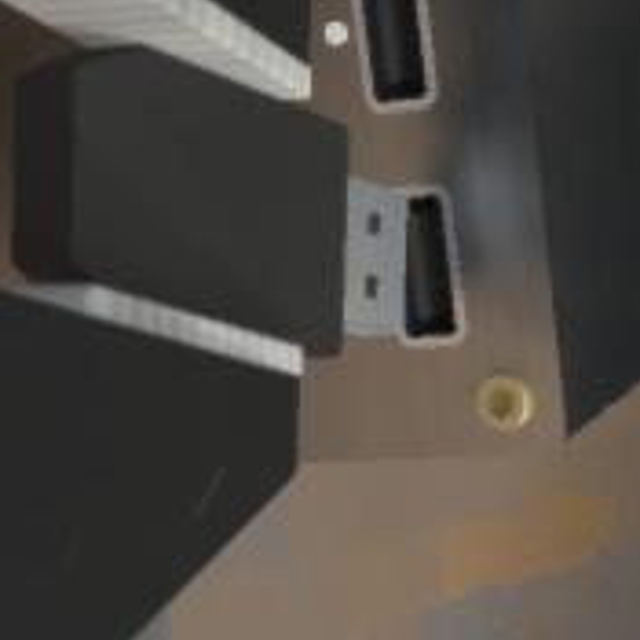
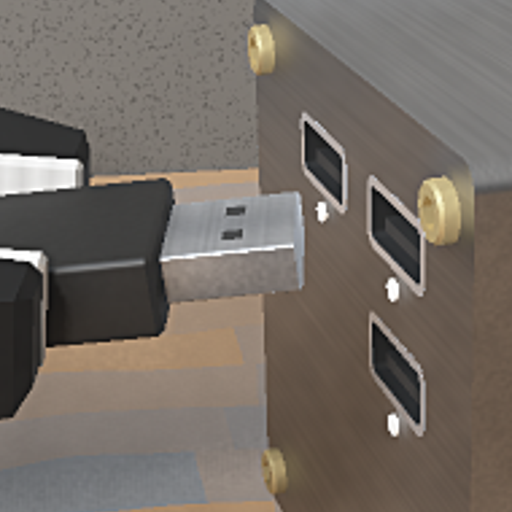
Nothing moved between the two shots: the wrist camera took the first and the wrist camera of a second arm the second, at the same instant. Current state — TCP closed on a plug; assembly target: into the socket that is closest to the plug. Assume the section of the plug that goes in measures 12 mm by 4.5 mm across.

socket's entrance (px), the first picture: [422, 267]
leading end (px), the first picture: [384, 266]
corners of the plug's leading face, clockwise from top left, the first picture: [365, 198], [409, 195], [404, 334], [360, 336]
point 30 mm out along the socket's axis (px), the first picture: [274, 333]
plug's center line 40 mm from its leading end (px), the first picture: [88, 180]
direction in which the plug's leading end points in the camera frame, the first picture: [0.51, -0.04, 0.86]
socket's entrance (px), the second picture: [395, 234]
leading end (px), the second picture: [300, 239]
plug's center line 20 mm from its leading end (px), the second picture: [80, 261]
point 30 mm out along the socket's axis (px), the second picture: [61, 279]
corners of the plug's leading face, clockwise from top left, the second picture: [299, 190], [305, 234], [302, 291], [296, 244]
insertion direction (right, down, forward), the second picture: [0.96, -0.12, 0.26]
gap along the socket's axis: 8 mm
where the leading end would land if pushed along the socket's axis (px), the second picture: [389, 227]
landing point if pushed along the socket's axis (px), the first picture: [421, 251]
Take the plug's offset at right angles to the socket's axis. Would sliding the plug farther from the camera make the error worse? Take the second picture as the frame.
Yes
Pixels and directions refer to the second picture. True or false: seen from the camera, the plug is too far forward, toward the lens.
False
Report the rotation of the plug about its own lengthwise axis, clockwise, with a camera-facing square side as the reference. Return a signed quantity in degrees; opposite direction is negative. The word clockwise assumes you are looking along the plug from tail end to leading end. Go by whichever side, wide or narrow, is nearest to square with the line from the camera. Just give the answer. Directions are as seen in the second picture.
24
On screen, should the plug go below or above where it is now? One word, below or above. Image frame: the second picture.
below
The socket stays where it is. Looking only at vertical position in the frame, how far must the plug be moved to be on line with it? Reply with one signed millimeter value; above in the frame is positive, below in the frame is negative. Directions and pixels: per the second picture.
-1 mm
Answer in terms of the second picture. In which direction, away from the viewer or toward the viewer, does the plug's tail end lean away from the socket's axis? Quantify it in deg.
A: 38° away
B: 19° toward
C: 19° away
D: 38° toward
C
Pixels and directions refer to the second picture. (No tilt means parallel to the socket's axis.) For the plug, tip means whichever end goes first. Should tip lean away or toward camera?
away
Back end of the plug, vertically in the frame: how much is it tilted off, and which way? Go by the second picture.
2°, up
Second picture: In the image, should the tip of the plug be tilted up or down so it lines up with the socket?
up
